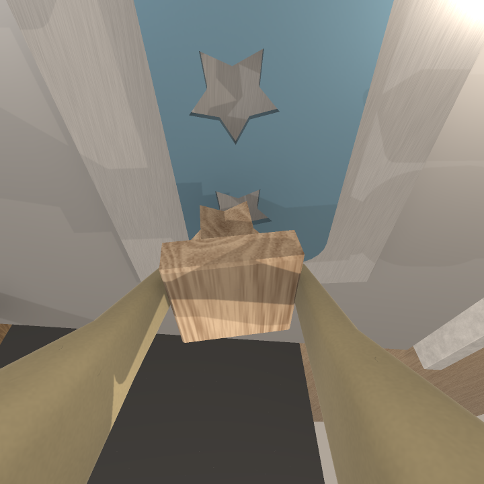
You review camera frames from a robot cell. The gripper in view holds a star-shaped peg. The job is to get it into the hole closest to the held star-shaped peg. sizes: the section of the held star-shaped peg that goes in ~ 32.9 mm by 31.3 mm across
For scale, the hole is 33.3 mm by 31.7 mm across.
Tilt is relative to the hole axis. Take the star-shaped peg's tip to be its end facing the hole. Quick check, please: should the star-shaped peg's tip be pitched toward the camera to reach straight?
Yes
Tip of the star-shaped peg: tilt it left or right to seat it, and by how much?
Right by 6°
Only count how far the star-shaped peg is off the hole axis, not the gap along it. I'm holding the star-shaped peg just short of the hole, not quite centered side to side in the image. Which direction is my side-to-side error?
Leftward.
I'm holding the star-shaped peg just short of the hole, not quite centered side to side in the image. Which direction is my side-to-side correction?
Rightward.
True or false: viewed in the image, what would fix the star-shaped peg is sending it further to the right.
True
